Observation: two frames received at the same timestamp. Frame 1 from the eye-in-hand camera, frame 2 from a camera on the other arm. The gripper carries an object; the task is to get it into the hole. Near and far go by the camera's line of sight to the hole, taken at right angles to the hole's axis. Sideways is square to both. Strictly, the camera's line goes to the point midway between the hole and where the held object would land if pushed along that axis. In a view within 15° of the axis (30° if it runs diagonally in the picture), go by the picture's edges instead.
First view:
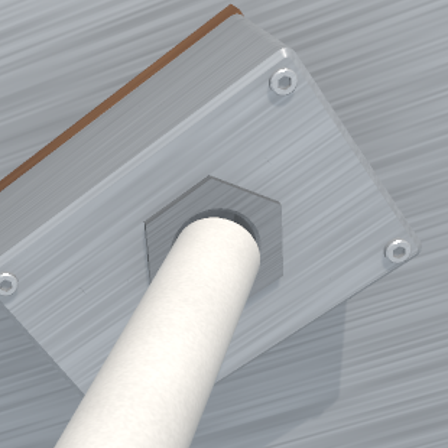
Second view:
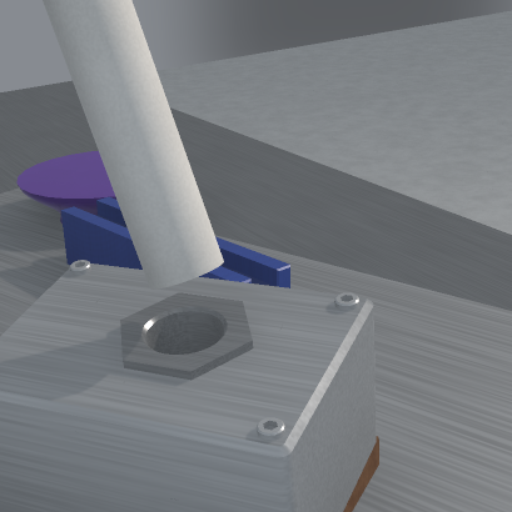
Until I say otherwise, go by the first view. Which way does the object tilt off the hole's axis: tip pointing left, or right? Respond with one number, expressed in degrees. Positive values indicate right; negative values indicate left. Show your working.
Tip at (216, 257)
50 mm back along its center line: (156, 379)
If it were straight, that would be at (283, 378)
The difference has a component of 111.8 px left
At about 6.03 px/mm, that's 111.8 / 6.03 = 18.5 mm
Its tail end leans asin(18.5 / 50) = 22° that way, so its tip points right
Answer: 22
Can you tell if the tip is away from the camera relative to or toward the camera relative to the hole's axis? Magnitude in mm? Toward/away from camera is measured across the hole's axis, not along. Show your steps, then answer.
The first view: tip at (216, 257), hole at (215, 250)
The second view: tip at (186, 274), hole at (184, 329)
Let g be the gap along the axis, d the offset away from the first view's camera, and s the offset to the right in the first view
s ≈ -0.5 mm
In the first view it looks 1.3 mm out along the axis: 0.45 g + 0.89 d = 1.3
In the second view it looks 12.7 mm out along the axis: 0.84 g - 0.43 d - 0.33 s = 12.7
Solving: g = 12.4 mm, d = -4.8 mm
Answer: toward, 4.8 mm
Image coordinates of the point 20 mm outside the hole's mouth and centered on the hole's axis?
(236, 288)
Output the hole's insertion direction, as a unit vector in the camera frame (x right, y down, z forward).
[0.00, -0.43, 0.90]
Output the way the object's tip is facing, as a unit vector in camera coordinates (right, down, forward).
[0.40, -0.45, 0.80]
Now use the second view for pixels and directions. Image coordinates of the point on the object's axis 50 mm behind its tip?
(110, 64)
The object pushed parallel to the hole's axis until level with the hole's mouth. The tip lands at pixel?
(193, 318)
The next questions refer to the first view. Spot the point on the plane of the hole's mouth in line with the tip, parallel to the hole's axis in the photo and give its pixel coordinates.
(204, 235)
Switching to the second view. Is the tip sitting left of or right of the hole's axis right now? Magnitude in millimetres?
right, 2.5 mm
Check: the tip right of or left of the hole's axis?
right
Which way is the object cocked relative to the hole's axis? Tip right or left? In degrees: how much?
right, 11°
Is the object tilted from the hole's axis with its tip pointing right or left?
right
